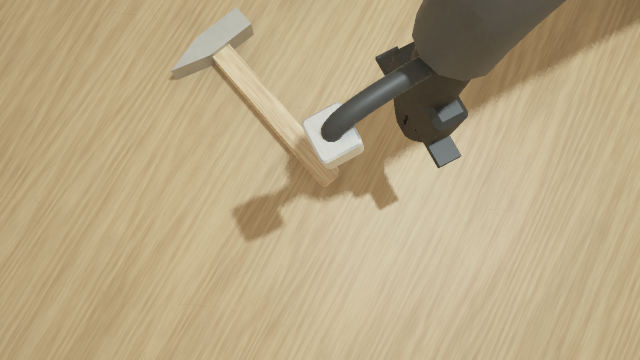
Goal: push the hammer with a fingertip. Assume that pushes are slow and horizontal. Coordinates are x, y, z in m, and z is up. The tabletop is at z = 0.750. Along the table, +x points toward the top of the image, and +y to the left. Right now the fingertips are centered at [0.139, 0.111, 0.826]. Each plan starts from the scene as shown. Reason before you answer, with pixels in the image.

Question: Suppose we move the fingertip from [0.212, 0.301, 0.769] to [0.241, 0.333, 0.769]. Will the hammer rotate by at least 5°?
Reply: Center of mass: [223, 50]
Path: [209, 74] to [179, 48]
Looking along the push, its line passes 0.030 m left of the center of mass.
Pushing on the left turns it clockwise.
Answer: Yes

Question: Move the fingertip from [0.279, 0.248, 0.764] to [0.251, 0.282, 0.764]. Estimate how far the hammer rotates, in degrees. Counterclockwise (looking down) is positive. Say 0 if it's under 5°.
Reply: Center of mass: [223, 50]
Path: [262, 17] to [230, 42]
Looking along the push, its line passes 0.002 m right of the center of mass.
That leaves almost no lever to turn it.
Answer: 0

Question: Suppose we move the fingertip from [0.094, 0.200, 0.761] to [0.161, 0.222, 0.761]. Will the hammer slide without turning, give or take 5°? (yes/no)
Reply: Center of mass: [223, 50]
Path: [306, 189] to [285, 124]
Looking along the push, its line passes 0.038 m right of the center of mass.
Pushing on the right turns it counterclockwise.
Answer: no

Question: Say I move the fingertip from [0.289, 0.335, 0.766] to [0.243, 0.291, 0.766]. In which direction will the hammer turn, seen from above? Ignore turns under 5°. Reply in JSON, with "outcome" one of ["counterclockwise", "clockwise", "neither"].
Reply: Center of mass: [223, 50]
Path: [181, 7] to [221, 48]
Looking along the push, its line passes 0.001 m right of the center of mass.
That leaves almost no lever to turn it.
Answer: {"outcome": "neither"}
